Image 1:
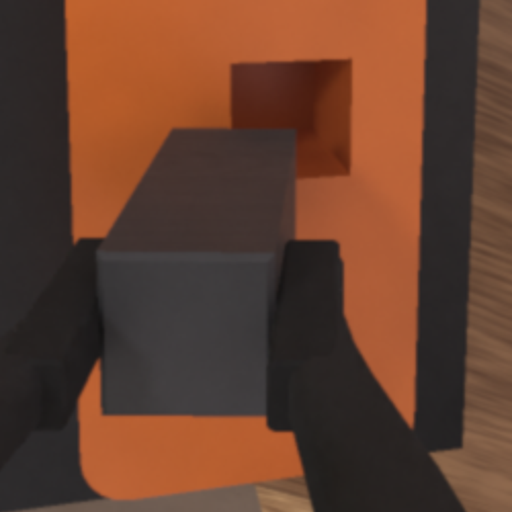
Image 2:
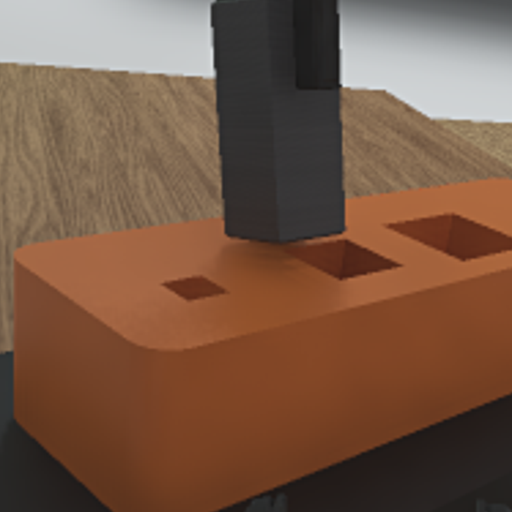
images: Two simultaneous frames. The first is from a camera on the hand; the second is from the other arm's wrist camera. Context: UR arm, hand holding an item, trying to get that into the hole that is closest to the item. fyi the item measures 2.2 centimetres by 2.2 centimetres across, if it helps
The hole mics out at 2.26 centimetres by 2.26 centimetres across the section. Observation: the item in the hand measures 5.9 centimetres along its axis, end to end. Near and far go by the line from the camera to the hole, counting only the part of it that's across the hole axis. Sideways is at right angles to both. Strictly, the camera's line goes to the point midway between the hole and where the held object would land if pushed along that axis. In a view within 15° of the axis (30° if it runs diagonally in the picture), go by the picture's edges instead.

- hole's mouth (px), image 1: [292, 120]
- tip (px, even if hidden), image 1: [235, 186]
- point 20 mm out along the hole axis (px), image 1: [315, 152]
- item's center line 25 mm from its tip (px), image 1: [218, 237]
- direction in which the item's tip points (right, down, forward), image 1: [-0.02, -0.17, 0.99]
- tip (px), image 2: [285, 236]
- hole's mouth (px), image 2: [342, 258]
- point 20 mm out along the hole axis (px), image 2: [352, 184]
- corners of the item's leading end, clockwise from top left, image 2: [229, 237], [290, 228], [341, 234], [279, 244]
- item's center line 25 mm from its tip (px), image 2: [280, 138]
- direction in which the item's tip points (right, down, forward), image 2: [0.03, 0.98, 0.20]
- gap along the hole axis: 4 mm
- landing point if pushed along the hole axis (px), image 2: [284, 250]
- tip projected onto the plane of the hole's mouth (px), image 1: [232, 179]

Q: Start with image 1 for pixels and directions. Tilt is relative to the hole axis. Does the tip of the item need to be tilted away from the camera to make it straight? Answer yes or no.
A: no

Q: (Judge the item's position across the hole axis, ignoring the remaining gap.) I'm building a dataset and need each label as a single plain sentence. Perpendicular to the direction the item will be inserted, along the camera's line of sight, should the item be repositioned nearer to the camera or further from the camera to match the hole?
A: It should be repositioned nearer to the camera.

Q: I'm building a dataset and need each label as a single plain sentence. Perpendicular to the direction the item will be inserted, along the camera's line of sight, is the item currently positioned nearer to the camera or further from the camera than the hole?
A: It is positioned further from the camera.

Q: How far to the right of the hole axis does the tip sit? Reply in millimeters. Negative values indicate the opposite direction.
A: -15
